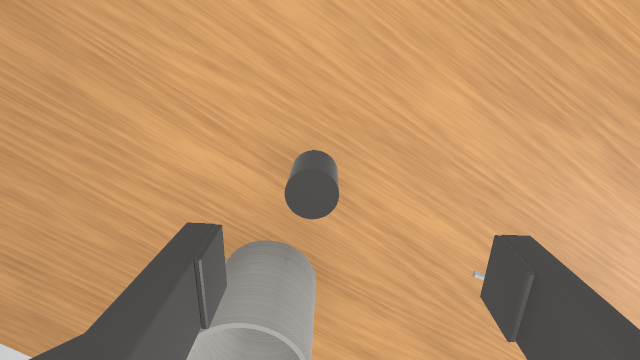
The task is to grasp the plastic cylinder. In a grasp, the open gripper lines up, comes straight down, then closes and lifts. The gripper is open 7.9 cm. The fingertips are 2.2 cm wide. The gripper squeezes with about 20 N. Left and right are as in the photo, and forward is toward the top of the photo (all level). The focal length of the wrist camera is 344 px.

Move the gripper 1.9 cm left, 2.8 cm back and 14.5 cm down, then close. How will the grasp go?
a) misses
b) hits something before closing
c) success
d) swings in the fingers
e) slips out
c

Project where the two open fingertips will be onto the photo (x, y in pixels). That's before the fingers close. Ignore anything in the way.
(259, 176) and (367, 180)

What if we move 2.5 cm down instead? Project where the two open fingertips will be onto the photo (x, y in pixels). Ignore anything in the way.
(244, 218) and (457, 226)

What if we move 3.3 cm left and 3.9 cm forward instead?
(89, 129) and (386, 139)

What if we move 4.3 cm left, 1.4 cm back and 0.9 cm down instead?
(113, 272) and (341, 281)
